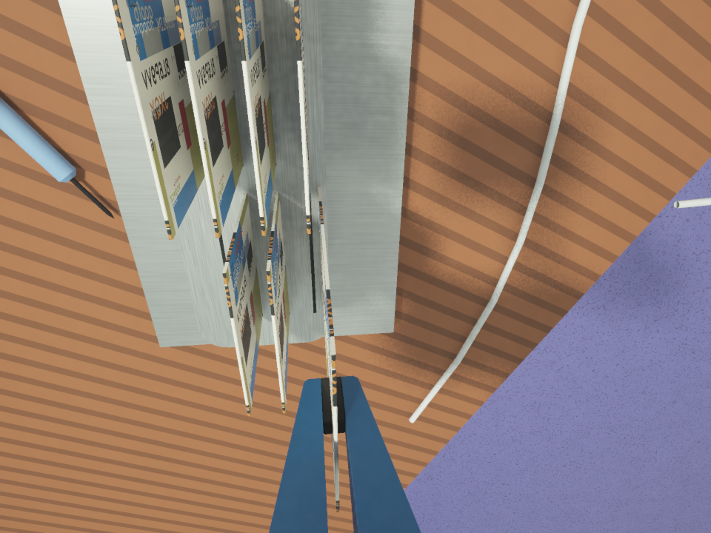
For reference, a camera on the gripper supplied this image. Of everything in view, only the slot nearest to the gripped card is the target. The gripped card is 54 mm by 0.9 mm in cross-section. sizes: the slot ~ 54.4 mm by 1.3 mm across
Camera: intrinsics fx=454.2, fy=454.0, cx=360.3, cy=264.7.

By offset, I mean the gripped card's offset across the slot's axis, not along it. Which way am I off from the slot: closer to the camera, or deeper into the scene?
Closer to the camera.
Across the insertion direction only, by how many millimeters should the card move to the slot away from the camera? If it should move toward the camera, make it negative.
+1.6 mm
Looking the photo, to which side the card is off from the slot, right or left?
Right
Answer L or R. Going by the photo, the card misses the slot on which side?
R
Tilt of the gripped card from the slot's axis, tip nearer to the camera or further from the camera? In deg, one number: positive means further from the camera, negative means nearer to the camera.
0
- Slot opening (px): x=312, y=257
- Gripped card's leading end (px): x=321, y=253
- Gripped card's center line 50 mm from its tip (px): x=328, y=339
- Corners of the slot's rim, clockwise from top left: x=306, y=193, x=310, y=193, x=316, y=310, x=313, y=311
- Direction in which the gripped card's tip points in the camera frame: [-0.11, -0.52, 0.84]
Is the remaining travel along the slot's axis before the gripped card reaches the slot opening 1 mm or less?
Yes
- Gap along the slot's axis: 0.2 mm
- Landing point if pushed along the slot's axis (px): x=321, y=252
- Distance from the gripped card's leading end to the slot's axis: 4.1 mm
